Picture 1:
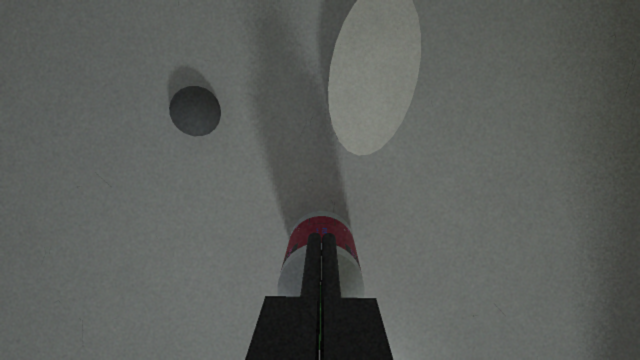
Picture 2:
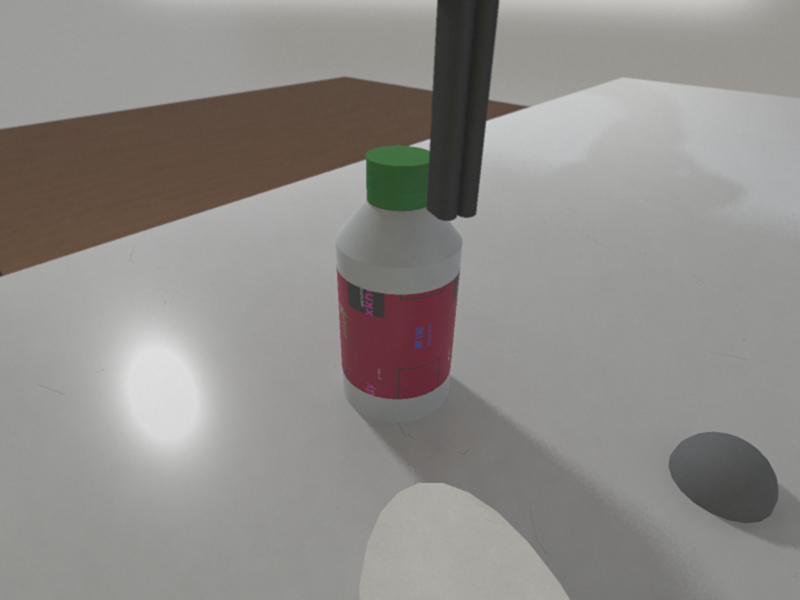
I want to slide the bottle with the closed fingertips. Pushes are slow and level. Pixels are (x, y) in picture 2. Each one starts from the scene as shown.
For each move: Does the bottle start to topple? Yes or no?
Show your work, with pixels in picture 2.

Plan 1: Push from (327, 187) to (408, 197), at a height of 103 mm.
Center of mass: (397, 303)
The push is 103 mm up, and the edge of the base is 28 mm past the center of mass.
Tipping takes table friction over about 0.3, and most tables have more.
Answer: Yes

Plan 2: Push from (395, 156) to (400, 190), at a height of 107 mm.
Center of mass: (397, 303)
The push is 107 mm up, and the edge of the base is 28 mm past the center of mass.
Tipping takes table friction over about 0.3, and most tables have more.
Answer: Yes
